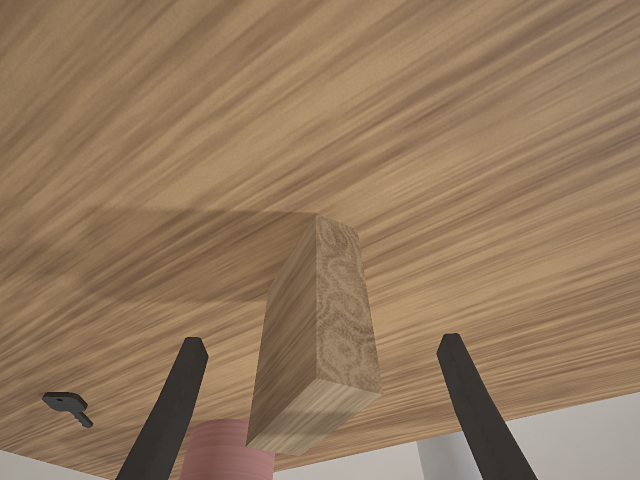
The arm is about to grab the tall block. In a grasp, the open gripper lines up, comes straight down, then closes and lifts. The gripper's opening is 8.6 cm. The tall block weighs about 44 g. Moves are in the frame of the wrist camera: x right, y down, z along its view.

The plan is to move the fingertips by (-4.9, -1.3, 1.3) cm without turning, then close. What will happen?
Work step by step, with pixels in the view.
Open fingertips: (96, 304) and (308, 300)
Their height above the table: 2.4 cm
Way in: a finger hits the tall block at (322, 410).
Answer: A finger hits the tall block on the way in.
